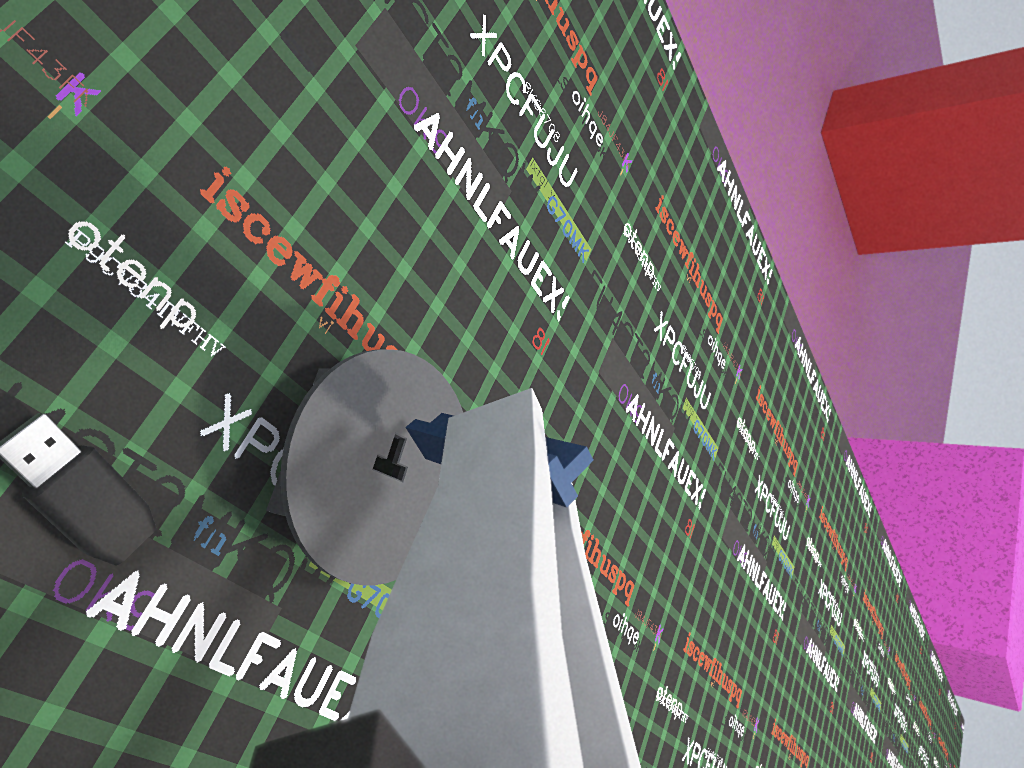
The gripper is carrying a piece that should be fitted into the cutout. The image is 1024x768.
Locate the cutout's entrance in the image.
(394, 455)
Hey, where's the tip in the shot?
(430, 430)
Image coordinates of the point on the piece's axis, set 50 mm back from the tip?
(534, 459)
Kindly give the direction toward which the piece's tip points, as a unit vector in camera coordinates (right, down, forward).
[-0.60, -0.09, 0.80]
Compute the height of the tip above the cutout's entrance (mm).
14 mm
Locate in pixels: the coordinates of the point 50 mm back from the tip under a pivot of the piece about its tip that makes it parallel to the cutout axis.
(566, 442)
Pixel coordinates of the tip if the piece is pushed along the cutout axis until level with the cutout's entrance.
(400, 427)
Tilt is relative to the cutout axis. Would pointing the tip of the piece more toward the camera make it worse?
No
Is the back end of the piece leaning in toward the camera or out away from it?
toward
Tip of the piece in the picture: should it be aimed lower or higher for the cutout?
lower
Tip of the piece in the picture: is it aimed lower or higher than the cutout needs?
higher
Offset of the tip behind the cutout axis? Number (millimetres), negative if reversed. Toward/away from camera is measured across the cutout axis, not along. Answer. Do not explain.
+1
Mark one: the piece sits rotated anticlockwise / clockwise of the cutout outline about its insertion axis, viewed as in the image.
clockwise
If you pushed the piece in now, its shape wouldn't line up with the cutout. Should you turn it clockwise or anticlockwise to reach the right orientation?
Turn it anticlockwise.
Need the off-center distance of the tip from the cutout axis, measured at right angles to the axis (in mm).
9 mm
